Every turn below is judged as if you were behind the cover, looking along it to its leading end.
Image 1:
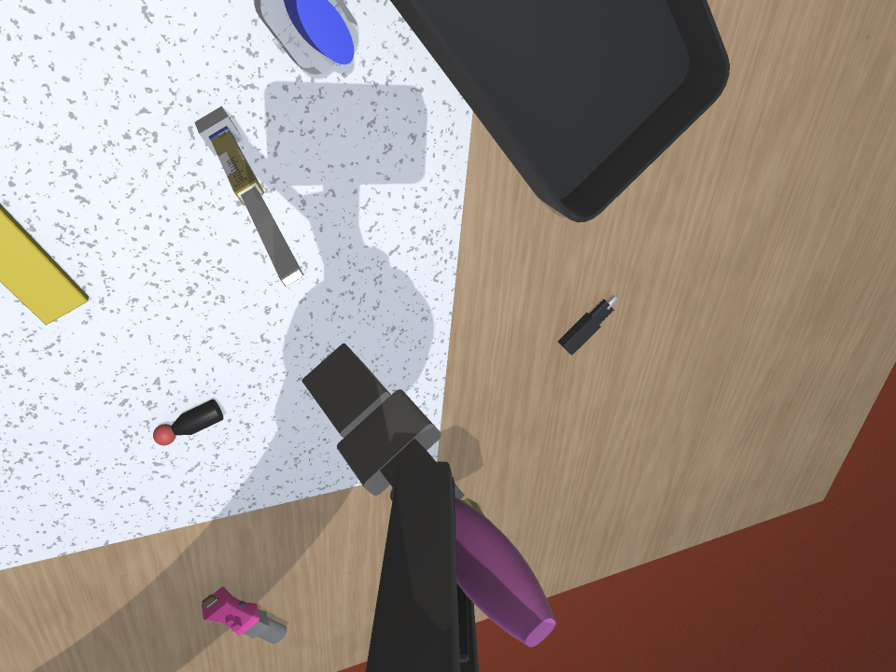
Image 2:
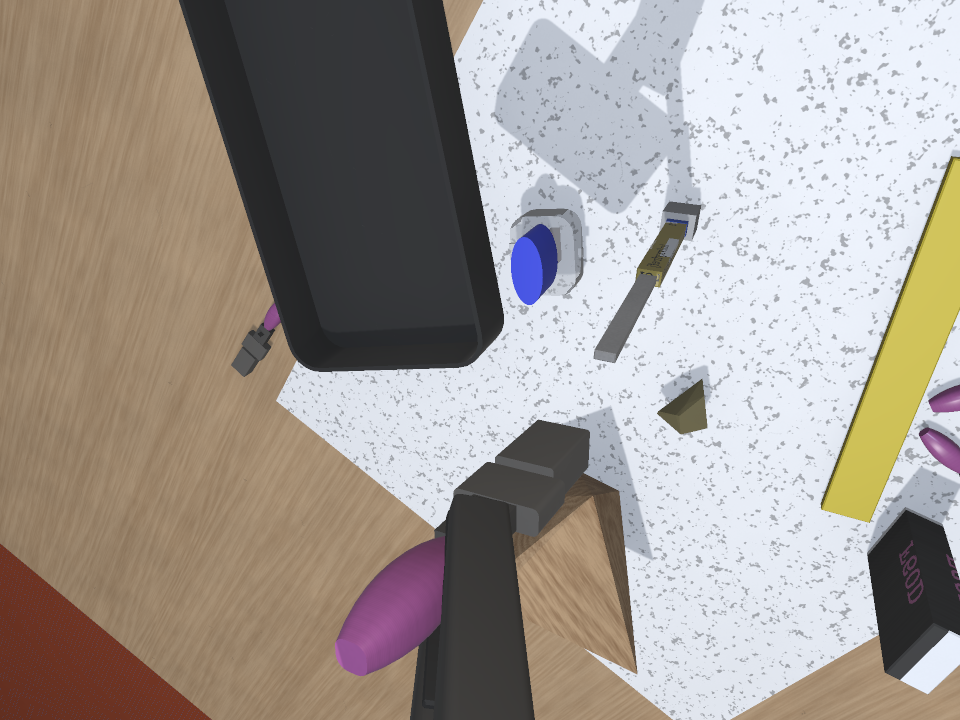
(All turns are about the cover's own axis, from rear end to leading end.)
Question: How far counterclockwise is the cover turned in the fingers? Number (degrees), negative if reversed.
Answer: +20.6
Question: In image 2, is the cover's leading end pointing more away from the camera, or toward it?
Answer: Away
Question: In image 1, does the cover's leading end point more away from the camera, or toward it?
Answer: Away
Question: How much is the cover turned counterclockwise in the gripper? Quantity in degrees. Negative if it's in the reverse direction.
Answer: +20.6
